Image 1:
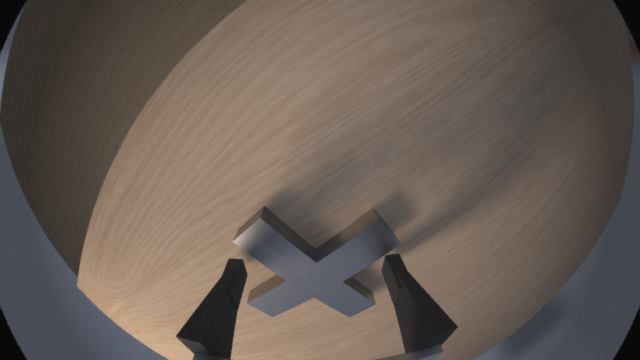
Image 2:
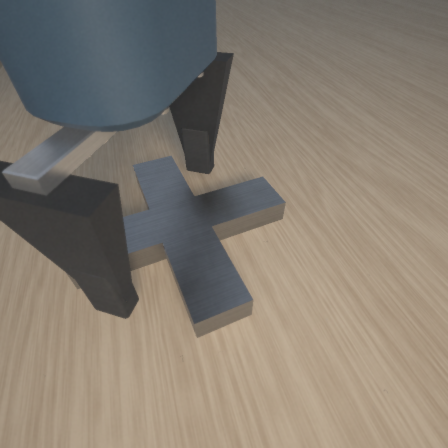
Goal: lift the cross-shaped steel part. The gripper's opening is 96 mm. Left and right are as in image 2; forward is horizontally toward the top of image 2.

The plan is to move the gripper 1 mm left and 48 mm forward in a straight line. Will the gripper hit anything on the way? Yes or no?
Yes
